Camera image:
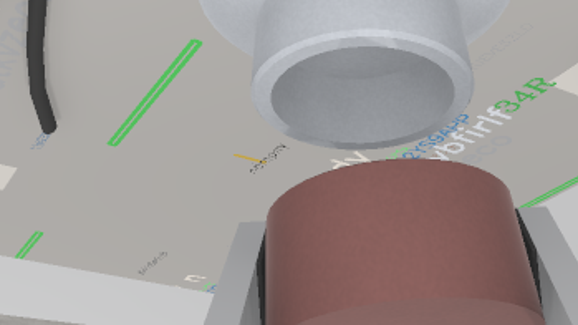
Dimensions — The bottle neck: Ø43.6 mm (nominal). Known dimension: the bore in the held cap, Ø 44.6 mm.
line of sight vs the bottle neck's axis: 61°

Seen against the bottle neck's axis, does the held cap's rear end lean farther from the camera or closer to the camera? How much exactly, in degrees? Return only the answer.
0°
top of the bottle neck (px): (362, 99)

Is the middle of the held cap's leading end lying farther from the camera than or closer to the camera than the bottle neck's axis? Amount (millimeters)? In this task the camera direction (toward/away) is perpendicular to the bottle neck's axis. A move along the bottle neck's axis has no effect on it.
farther, 22.3 mm

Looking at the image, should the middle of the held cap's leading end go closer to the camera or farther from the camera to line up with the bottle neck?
closer
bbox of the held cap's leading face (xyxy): [266, 157, 511, 260]
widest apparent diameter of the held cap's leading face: 246 px
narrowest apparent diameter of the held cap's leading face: 100 px
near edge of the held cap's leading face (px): (385, 158)
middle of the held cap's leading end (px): (388, 215)
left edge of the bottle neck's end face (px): (256, 105)

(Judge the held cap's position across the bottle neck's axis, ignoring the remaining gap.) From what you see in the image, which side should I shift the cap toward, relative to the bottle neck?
The left

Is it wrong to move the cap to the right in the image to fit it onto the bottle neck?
Yes

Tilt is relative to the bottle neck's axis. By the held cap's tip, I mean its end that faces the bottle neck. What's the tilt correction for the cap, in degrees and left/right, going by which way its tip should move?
3° right

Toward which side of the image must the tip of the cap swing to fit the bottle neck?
Right
